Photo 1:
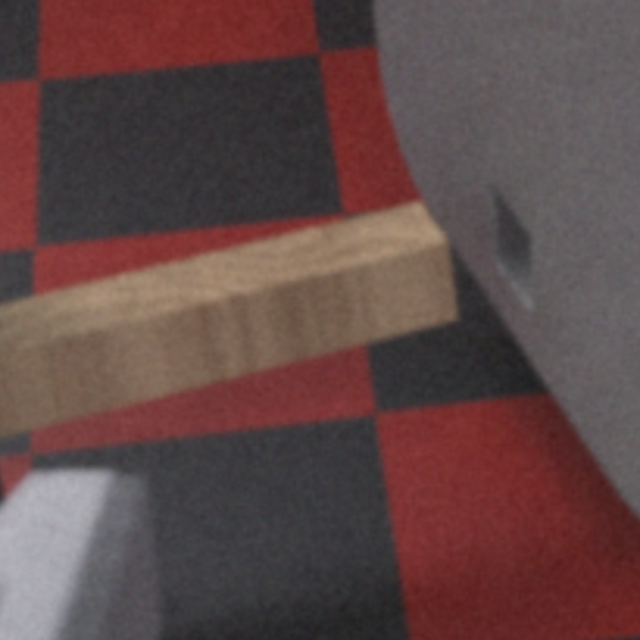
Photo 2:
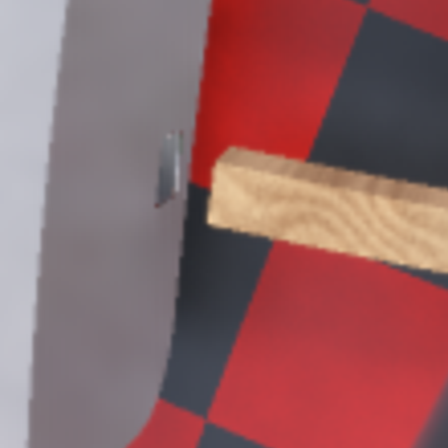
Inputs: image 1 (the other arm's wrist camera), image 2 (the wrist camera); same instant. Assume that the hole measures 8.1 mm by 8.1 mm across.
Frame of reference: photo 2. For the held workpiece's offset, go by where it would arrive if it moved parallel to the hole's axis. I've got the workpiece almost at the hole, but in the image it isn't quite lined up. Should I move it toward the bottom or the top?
top

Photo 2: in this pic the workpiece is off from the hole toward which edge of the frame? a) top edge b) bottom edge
b

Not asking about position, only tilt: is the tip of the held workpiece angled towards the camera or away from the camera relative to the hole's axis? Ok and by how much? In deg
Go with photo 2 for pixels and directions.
towards, 1.5°

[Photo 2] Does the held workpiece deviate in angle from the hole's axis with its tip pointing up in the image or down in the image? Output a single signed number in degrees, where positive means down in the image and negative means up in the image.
-2.6
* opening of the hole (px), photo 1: [511, 247]
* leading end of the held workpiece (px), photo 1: [438, 260]
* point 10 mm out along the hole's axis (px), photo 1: [402, 277]
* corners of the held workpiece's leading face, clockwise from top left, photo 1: [420, 202], [448, 241], [457, 319], [429, 277]
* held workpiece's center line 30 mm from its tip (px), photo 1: [89, 348]
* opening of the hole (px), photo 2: [169, 168]
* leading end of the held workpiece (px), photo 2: [219, 184]
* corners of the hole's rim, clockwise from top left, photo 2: [163, 138], [182, 131], [175, 196], [156, 206]
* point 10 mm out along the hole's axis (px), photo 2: [250, 182]
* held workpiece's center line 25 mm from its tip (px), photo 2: [426, 226]
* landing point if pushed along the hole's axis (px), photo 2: [168, 175]
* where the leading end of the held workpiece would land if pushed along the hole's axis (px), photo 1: [507, 241]

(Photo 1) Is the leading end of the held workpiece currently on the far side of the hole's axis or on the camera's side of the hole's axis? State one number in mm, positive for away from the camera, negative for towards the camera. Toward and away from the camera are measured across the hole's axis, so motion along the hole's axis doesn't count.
0.7
